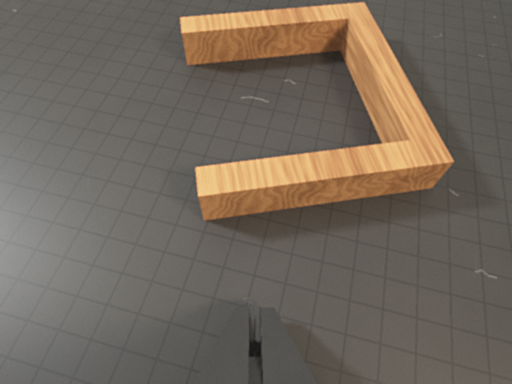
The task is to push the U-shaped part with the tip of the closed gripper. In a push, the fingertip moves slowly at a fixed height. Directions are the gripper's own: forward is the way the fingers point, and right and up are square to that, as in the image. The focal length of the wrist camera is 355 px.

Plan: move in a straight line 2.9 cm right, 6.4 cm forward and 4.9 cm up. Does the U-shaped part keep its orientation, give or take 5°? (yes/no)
yes

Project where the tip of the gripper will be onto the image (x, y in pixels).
[311, 154]
